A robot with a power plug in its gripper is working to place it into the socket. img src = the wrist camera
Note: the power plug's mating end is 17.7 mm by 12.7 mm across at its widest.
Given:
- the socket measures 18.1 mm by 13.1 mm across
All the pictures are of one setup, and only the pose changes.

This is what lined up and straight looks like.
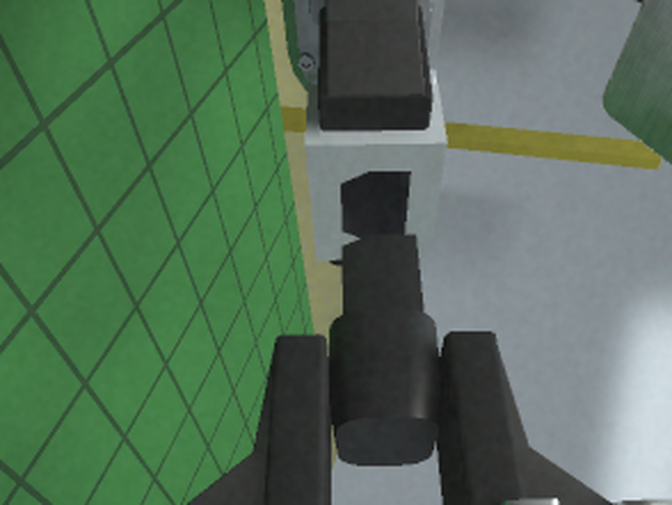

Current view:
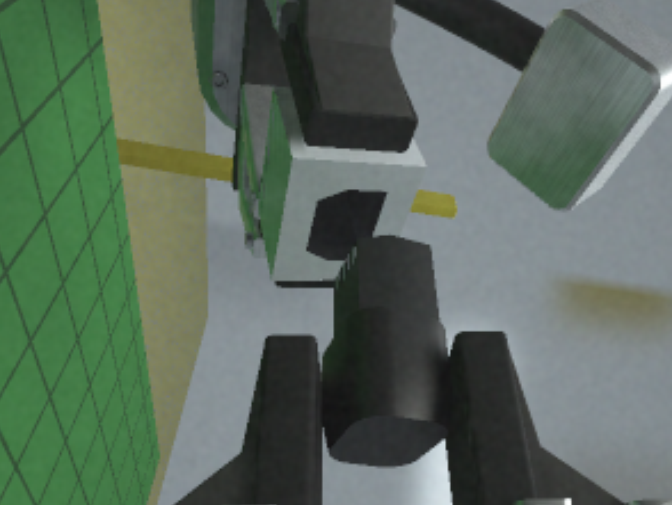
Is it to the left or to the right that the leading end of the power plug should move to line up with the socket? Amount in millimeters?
Left, 4 mm
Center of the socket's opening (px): x=343, y=227
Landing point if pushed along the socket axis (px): x=361, y=221

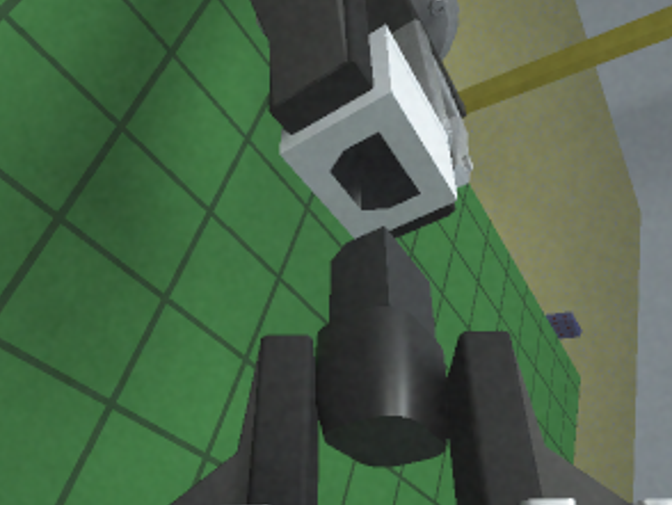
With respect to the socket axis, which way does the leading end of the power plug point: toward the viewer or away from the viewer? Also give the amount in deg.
0.0°
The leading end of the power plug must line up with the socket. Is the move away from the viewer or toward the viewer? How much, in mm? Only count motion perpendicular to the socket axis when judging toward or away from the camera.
0 mm
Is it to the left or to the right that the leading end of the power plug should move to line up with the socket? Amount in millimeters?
0 mm
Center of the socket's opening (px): x=373, y=178
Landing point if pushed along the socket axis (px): x=373, y=178

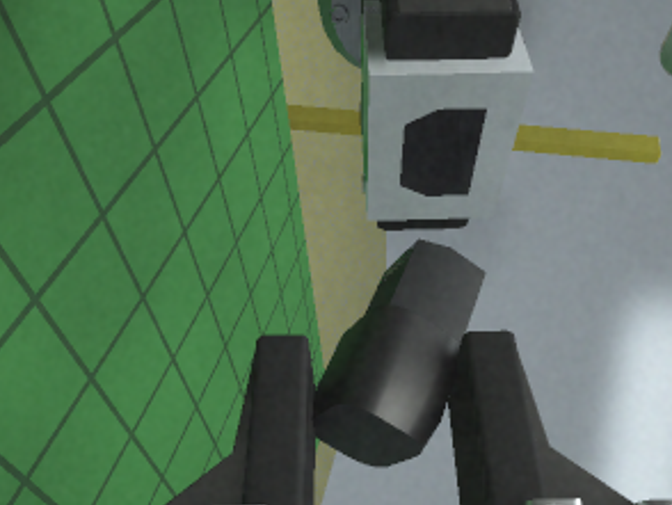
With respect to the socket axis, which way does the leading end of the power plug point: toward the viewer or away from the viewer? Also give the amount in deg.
Away, 6.0°
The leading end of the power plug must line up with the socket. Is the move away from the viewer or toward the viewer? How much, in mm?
Toward, 14 mm
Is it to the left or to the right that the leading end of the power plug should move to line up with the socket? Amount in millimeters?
Right, 5 mm
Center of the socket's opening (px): x=439, y=156
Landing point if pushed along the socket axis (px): x=421, y=218

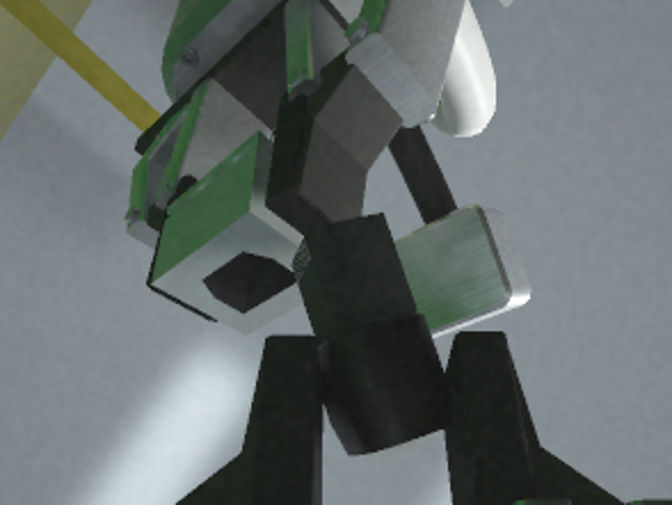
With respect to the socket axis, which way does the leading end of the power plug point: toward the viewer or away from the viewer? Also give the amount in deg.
Toward, 22.4°
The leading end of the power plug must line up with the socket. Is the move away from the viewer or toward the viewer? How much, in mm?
Away, 21 mm
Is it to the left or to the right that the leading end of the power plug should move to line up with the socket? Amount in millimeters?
Left, 15 mm
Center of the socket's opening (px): x=247, y=282
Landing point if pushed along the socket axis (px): x=332, y=213

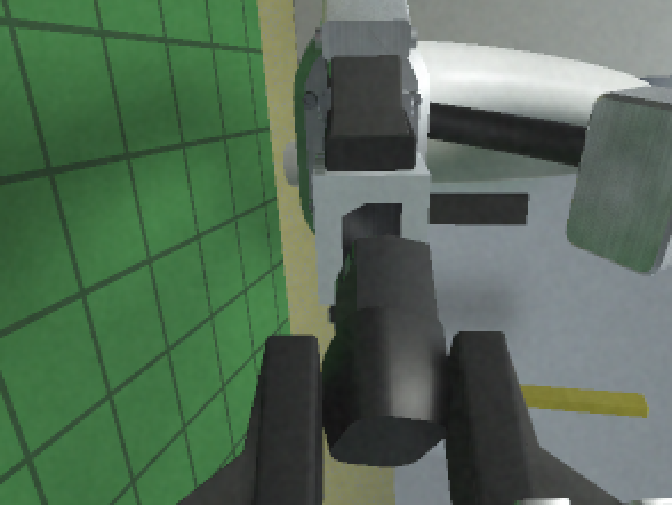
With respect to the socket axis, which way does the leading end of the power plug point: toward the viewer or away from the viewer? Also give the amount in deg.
Toward, 26.4°
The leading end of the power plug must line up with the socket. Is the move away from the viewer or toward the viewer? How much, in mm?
Away, 4 mm
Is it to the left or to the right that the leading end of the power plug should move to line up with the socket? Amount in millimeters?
Left, 1 mm
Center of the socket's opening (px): x=371, y=243
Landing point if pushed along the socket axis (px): x=372, y=225

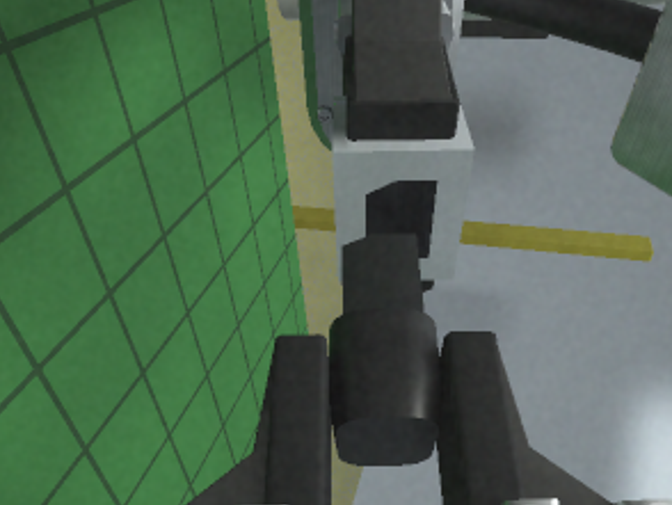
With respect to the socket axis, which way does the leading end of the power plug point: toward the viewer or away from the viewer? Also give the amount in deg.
Toward, 9.4°
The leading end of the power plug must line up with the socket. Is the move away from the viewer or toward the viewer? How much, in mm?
Toward, 1 mm
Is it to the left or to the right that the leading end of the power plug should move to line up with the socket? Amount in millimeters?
Right, 5 mm
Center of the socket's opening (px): x=399, y=222
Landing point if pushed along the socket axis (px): x=374, y=229

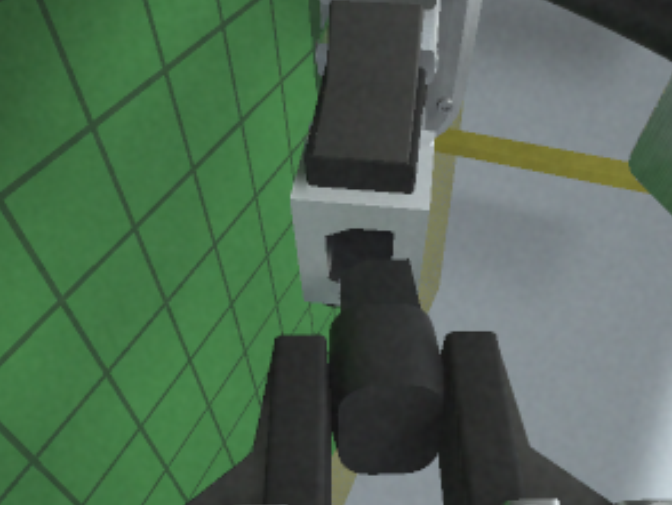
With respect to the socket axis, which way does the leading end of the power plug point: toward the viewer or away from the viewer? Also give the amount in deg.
Away, 19.2°
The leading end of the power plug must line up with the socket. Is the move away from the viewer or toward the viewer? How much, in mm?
0 mm
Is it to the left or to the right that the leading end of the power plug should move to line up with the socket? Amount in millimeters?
Left, 4 mm
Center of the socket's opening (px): x=359, y=261
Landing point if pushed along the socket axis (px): x=377, y=265
